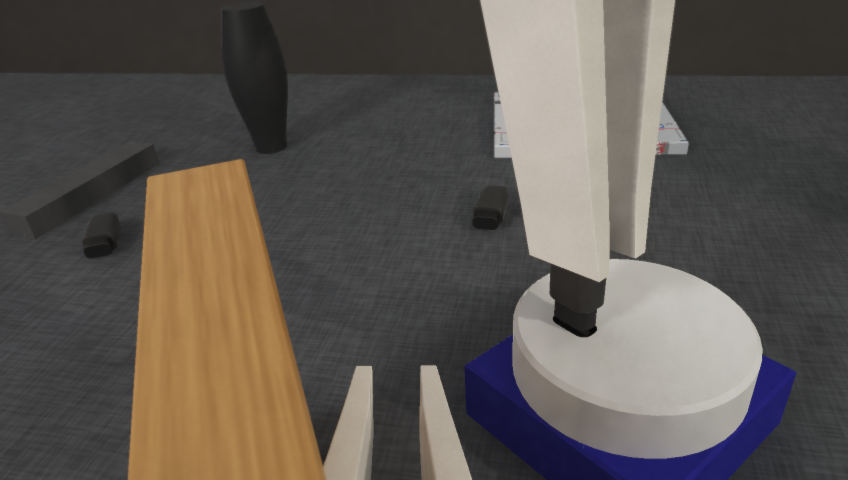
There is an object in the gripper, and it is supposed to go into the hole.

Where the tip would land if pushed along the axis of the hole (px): x=574, y=323
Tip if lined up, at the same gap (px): x=574, y=319
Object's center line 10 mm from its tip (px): x=576, y=288
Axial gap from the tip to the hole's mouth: 2 mm
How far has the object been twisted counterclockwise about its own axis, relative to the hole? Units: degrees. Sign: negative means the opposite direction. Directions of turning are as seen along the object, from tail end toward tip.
-3
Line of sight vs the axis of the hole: 51 deg
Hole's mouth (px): x=574, y=323
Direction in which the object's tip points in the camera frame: [0.05, 0.87, 0.48]
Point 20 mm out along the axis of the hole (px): x=579, y=263
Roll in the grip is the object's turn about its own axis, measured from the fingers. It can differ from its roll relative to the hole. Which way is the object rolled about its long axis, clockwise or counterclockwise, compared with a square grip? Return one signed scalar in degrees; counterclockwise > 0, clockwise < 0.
-3
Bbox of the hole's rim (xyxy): [552, 310, 597, 337]
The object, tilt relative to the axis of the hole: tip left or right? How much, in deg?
0 deg
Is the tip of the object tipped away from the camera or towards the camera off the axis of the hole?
Towards
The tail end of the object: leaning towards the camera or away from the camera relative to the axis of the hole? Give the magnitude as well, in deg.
3 deg away
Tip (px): x=574, y=319
